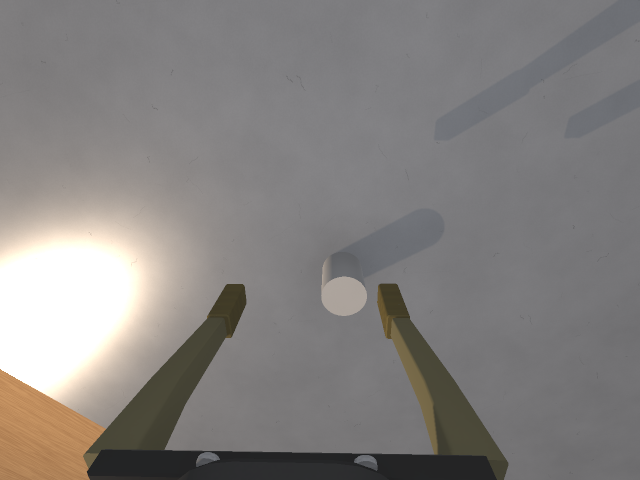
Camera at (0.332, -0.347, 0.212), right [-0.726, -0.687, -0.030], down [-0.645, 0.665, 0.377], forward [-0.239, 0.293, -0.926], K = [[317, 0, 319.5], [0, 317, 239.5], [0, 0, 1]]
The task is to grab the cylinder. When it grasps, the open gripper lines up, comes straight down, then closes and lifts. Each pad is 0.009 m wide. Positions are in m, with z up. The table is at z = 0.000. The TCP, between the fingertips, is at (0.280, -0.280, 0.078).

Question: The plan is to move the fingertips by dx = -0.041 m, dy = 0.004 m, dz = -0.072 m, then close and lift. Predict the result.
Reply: It's held firmly, and lifts cleanly.

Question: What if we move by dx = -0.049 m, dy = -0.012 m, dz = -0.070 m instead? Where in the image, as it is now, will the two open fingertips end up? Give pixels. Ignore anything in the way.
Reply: (332, 272) and (422, 272)

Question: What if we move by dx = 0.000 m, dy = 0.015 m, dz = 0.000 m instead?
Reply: (227, 312) and (355, 312)
